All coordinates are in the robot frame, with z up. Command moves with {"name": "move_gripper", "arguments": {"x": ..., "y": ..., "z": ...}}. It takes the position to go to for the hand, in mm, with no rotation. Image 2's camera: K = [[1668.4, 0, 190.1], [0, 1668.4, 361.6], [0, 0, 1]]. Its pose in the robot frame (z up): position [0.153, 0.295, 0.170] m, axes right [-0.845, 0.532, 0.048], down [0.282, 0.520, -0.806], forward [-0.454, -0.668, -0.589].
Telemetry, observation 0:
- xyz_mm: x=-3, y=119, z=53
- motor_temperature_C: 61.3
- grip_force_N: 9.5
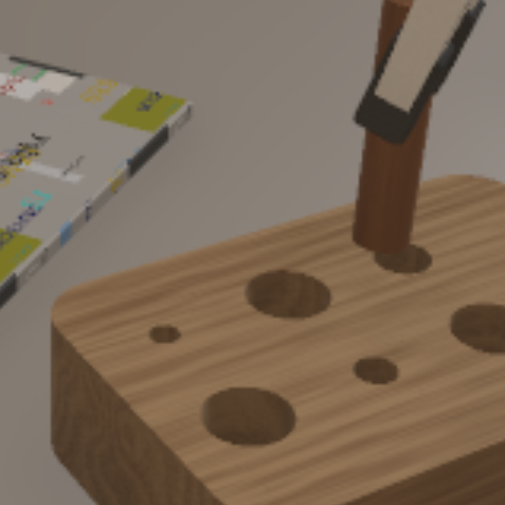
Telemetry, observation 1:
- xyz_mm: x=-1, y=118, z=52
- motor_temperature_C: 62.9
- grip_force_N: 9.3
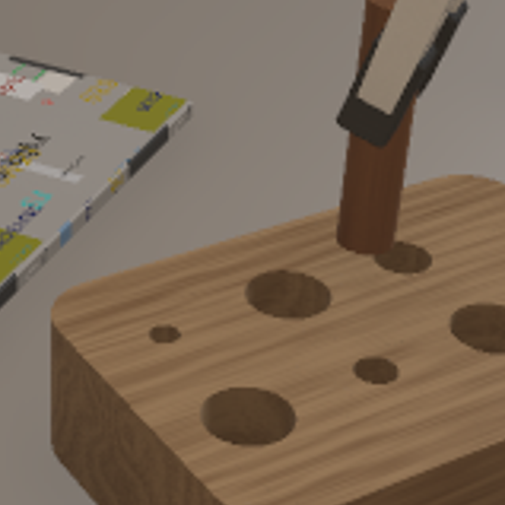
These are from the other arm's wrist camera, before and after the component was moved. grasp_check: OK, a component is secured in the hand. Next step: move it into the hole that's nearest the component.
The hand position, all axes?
x=-1, y=118, z=52
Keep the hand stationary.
{"name": "move_gripper", "arguments": {"x": -1, "y": 118, "z": 52}}
